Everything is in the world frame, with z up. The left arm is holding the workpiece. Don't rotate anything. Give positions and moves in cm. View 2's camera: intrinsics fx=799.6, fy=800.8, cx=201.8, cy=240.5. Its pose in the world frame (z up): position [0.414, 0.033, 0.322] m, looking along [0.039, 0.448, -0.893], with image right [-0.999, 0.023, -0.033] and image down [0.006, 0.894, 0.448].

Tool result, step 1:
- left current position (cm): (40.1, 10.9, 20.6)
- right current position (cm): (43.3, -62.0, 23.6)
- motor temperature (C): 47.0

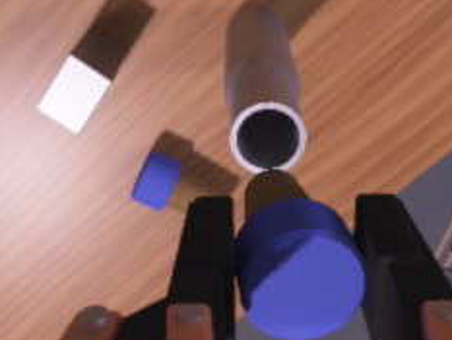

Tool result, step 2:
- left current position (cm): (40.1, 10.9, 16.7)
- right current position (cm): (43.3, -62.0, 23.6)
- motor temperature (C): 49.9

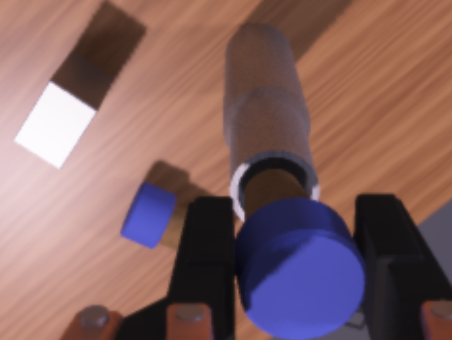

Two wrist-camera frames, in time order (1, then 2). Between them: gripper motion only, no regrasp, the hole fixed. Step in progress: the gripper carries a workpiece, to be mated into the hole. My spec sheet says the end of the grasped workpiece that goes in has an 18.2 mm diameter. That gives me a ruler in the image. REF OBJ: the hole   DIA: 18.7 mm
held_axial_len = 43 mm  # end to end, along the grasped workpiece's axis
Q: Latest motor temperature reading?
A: 49.9 C
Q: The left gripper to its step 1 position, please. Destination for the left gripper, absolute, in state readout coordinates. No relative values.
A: (40.1, 10.9, 20.6)
